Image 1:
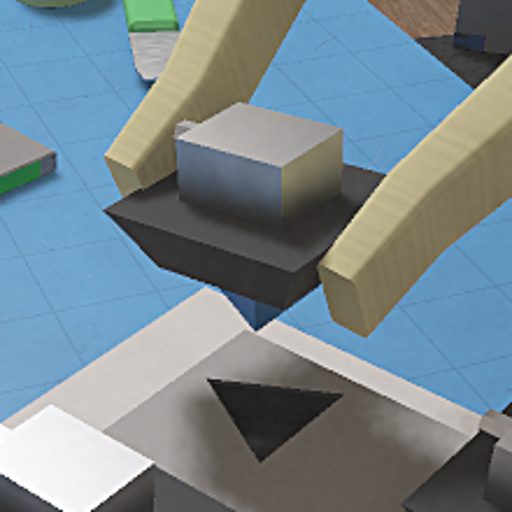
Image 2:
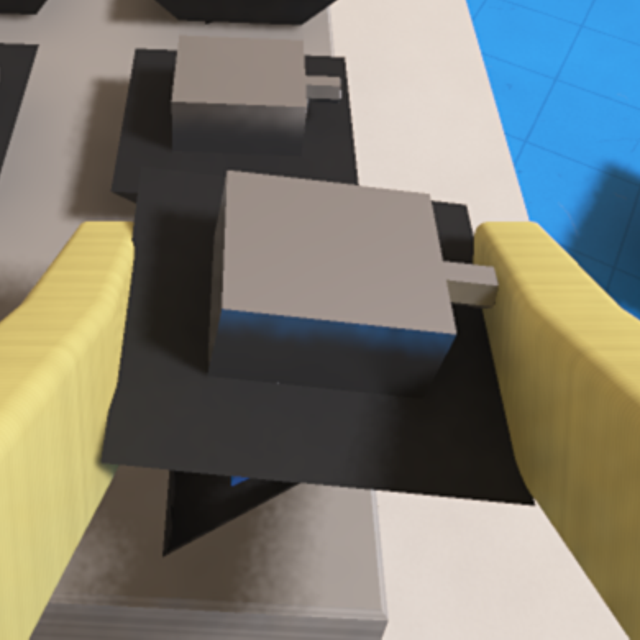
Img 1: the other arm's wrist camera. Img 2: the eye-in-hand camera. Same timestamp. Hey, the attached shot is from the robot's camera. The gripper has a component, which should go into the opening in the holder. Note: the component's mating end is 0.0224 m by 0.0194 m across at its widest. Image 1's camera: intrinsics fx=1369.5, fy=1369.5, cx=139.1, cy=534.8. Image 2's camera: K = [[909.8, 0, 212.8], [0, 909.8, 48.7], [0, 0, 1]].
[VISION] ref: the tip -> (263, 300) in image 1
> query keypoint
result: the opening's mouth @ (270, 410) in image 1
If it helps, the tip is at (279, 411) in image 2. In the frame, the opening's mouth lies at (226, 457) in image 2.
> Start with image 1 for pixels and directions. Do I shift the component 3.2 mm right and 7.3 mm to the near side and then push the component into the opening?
Not yet. Swing the component's back end 5° right and 3° to the near side, pivoting on its tip. Then make that move, and push it straight in.
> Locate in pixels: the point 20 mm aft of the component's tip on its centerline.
(260, 209)
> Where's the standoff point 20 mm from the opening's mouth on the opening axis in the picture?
(276, 331)
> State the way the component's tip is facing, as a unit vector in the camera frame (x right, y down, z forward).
[0.08, 0.77, 0.63]
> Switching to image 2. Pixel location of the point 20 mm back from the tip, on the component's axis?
(307, 326)
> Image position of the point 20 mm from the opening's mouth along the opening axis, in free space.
(230, 388)
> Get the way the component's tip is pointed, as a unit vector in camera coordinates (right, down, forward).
[-0.12, 0.76, 0.63]
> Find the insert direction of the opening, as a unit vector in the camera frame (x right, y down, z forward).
[-0.02, 0.77, 0.64]
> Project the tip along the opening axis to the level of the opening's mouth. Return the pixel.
(270, 487)
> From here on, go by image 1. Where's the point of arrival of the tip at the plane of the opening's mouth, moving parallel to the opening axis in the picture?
(256, 388)
